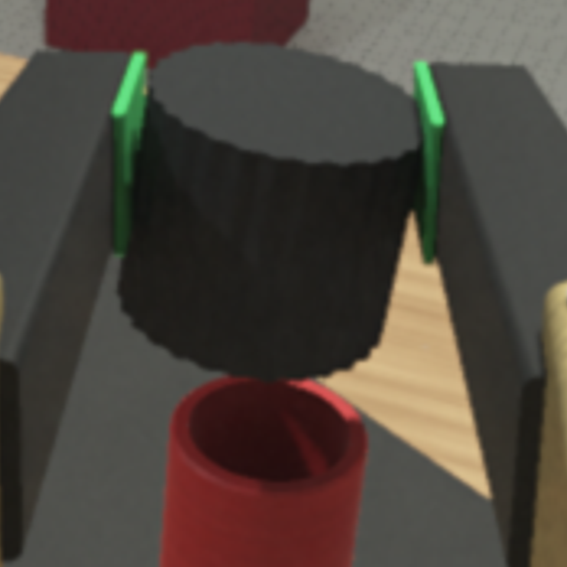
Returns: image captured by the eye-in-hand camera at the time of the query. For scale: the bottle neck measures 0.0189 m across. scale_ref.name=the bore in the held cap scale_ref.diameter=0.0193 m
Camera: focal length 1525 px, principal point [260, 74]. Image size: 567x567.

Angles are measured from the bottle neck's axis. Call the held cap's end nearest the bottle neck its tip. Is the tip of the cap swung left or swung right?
It's swung left.

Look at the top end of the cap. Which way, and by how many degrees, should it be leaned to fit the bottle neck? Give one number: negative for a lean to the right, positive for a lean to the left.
+4.6°

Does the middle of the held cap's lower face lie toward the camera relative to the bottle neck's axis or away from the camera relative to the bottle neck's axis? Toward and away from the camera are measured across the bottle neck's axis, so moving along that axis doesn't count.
Away

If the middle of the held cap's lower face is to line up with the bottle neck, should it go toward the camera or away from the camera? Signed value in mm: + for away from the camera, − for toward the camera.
-2

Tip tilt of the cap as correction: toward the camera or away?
As correction, the tip should be tilted 1.9° away from the camera.
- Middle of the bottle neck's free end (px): [269, 428]
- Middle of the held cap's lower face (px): [251, 303]
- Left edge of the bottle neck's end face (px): [170, 418]
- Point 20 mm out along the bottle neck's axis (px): [288, 246]
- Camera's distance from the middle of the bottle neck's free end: 14.8 cm
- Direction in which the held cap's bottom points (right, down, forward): [-0.16, 0.91, 0.38]

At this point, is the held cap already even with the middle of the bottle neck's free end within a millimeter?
No
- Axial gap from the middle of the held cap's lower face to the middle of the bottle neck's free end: 12 mm
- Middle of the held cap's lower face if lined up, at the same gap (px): [280, 320]
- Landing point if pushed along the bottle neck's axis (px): [240, 411]
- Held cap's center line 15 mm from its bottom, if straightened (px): [264, 160]
